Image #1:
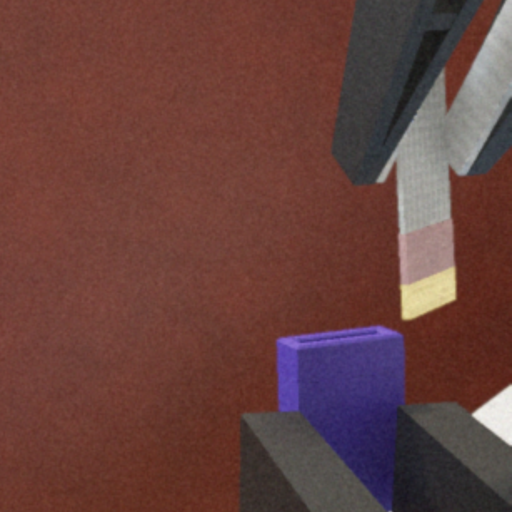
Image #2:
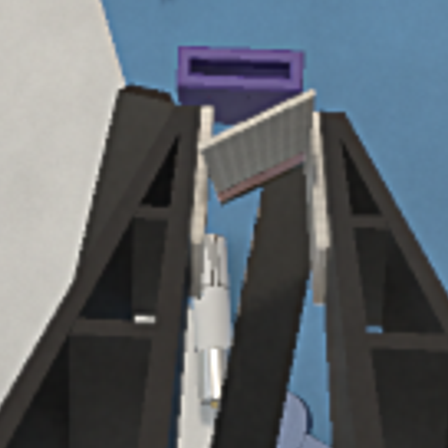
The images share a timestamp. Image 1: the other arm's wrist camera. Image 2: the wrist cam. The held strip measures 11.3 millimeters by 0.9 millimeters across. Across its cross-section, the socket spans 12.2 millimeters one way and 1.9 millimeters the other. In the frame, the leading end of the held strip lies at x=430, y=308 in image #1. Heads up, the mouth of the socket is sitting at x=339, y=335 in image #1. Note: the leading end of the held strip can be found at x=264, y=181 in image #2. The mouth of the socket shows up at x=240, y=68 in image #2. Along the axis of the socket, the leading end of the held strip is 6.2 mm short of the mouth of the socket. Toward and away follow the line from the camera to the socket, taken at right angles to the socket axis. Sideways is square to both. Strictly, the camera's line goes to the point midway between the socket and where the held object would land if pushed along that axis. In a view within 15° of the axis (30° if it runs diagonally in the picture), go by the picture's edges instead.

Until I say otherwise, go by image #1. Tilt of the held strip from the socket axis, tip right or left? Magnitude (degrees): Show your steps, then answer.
Tip at x=430, y=308
20 mm back along its center line: x=422, y=141
If it were straight, that would be at x=428, y=140
The difference has a component of 6.1 px left
At about 9.42 px/mm, that's 6.1 / 9.42 = 0.6 mm
Its rear end leans asin(0.6 / 20) = 2° that way, so its tip points right
Final answer: Right, 2 degrees
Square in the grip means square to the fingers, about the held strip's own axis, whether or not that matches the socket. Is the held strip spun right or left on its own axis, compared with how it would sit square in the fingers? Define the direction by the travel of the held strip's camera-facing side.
Right
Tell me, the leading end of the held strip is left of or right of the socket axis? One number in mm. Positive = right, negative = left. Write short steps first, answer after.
Tip at x=430, y=308, socket at x=339, y=335
Gap along the axis ≈ 6.2 mm
Pushed straight in, it lands at x=430, y=358
Its miss has a component of 90.2 px right
Scale that way ≈ 8.51 px/mm
Offset = 90.2 / 8.51 = 10.6 mm
Final answer: 10.6
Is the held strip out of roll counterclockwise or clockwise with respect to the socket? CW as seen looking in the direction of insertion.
Counterclockwise
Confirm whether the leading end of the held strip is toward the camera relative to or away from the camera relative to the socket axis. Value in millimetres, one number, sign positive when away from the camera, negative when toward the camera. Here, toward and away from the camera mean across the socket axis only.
-10.1
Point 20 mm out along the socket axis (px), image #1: x=336, y=187
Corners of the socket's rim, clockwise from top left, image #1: x=294, y=339, x=376, y=329, x=384, y=332, x=301, y=342
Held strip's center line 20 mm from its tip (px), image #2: x=260, y=154
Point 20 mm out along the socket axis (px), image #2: x=242, y=29
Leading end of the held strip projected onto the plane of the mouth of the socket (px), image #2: x=262, y=188
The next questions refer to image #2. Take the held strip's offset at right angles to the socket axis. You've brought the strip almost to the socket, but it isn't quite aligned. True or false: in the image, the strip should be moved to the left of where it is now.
True
